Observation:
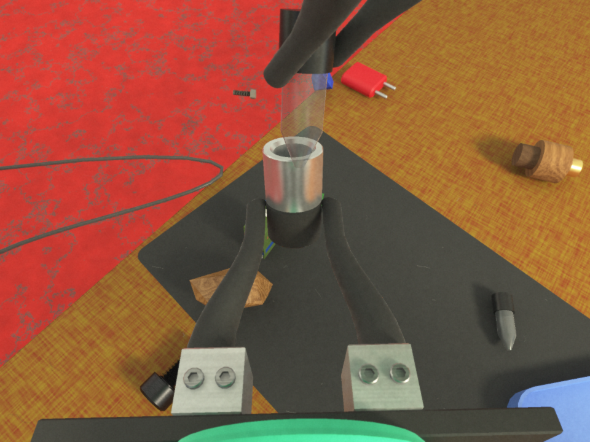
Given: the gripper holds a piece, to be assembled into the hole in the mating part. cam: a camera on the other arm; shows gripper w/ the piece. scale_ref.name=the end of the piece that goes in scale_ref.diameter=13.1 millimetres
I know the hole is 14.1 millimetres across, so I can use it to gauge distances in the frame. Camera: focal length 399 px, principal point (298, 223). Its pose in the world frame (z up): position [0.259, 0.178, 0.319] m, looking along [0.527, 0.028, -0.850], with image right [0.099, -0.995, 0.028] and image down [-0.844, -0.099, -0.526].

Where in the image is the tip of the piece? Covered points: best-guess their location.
(299, 166)

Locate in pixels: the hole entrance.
(292, 147)

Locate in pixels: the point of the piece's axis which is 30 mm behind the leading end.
(305, 69)

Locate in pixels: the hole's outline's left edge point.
(273, 147)

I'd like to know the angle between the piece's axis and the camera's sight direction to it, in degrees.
68 degrees

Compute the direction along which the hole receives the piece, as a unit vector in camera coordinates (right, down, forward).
[0.01, 0.83, 0.56]

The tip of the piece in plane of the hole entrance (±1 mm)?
yes

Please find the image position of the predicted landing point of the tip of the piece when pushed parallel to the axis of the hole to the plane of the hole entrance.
(299, 167)

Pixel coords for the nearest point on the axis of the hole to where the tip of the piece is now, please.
(292, 146)

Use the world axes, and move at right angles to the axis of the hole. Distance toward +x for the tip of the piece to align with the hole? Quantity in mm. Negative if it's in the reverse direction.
+14.3

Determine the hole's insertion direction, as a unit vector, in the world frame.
[-0.40, -0.08, -0.91]

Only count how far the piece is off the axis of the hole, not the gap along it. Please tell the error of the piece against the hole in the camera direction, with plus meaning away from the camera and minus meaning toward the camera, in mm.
-16.0 mm

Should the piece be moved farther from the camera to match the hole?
Yes

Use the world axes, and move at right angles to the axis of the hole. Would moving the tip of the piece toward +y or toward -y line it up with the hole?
+y

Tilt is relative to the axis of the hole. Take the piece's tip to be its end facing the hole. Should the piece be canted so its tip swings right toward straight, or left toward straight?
Right

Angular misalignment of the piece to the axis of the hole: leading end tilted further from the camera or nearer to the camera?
nearer

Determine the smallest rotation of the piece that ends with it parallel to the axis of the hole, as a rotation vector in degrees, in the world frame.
[-3, -4, 2]
